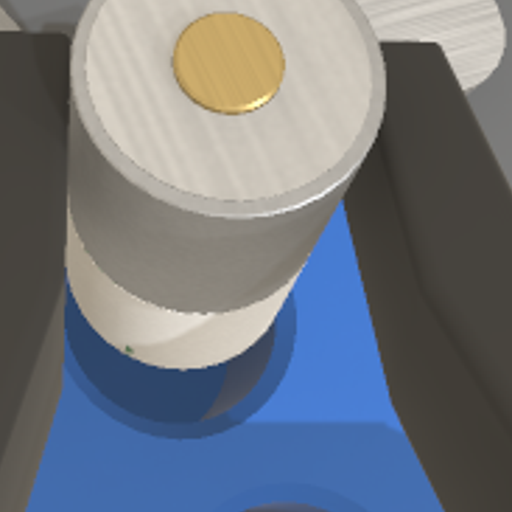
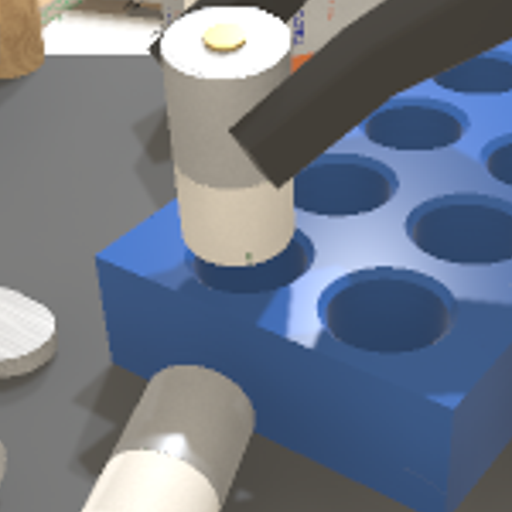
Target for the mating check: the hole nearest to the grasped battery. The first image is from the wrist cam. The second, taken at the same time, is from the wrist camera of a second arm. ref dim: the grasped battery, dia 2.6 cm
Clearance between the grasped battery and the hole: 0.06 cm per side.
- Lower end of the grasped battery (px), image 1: (175, 258)
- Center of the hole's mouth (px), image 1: (173, 306)
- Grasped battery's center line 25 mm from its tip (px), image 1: (197, 179)
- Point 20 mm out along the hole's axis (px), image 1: (212, 269)
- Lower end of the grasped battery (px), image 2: (238, 228)
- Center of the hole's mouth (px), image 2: (249, 254)
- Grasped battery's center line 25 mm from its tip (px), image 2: (232, 141)
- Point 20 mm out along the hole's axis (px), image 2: (245, 181)
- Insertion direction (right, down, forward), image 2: [0.05, 0.78, 0.62]
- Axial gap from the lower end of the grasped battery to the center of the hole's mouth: 9.8 mm
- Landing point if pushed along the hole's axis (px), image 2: (240, 262)
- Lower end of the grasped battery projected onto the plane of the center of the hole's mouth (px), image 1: (158, 276)
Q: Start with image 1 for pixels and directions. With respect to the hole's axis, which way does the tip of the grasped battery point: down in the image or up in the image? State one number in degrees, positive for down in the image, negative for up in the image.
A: +4.6
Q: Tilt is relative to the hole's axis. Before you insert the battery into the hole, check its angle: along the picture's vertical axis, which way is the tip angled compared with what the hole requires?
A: Down
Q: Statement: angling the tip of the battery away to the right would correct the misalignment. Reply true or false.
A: false
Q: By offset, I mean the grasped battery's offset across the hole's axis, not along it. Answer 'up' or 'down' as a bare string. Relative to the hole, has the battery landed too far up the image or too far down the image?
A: up
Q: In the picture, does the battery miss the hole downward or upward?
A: It misses upward in the picture.
